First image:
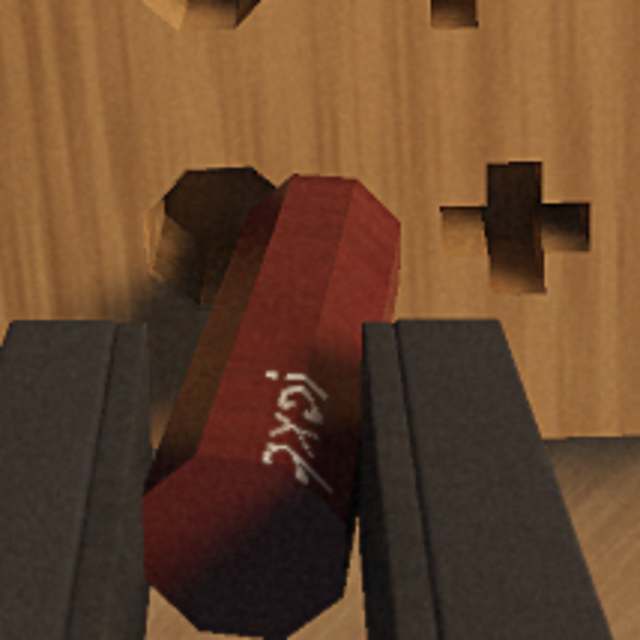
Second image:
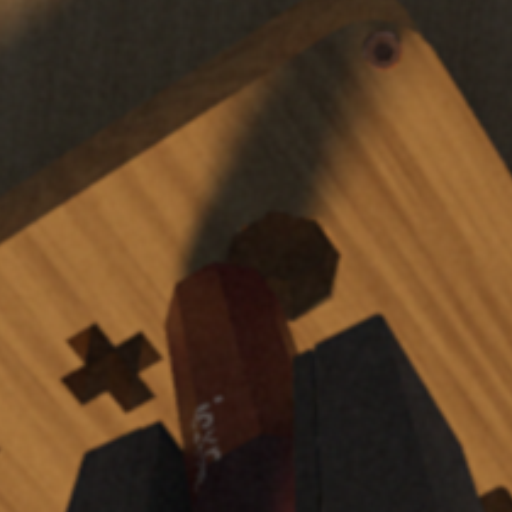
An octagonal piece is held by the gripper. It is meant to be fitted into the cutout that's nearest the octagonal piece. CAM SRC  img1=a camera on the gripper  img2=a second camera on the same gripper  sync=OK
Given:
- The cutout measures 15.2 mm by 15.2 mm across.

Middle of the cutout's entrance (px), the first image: (224, 240)
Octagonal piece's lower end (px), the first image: (324, 245)
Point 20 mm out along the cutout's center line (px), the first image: (208, 348)
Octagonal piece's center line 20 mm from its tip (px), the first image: (294, 353)
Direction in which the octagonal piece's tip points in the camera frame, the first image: [0.17, -0.28, 0.94]
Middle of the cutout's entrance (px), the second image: (282, 267)
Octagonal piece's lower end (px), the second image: (222, 314)
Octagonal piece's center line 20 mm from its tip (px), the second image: (240, 381)
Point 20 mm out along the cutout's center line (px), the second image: (289, 336)
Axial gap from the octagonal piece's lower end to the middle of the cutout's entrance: 2.5 mm
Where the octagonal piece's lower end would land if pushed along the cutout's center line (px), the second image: (222, 306)
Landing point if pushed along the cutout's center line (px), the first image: (324, 233)
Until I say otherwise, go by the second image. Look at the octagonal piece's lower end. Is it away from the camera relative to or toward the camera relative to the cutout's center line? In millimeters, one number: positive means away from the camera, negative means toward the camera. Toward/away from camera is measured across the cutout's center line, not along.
5.6
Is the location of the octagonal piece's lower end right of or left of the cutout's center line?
Left
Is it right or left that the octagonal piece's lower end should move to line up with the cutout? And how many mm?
8.5 mm right
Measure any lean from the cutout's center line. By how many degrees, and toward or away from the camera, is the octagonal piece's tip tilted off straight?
2 degrees, away from the camera.
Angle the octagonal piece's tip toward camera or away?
toward
